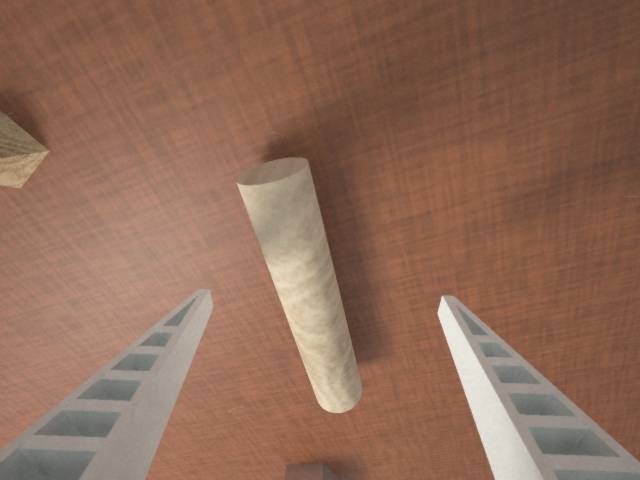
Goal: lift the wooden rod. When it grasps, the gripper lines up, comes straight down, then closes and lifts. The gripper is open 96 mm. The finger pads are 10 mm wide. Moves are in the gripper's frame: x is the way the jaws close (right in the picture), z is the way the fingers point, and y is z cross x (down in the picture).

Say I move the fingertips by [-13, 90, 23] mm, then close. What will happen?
It's held firmly, and lifts cleanly.

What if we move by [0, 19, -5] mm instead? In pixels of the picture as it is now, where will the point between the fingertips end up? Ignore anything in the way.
[323, 342]

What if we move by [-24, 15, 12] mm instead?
[273, 306]

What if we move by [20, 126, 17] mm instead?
[351, 427]

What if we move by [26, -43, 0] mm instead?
[400, 210]

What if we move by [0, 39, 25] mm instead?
[323, 323]

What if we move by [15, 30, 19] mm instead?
[354, 320]
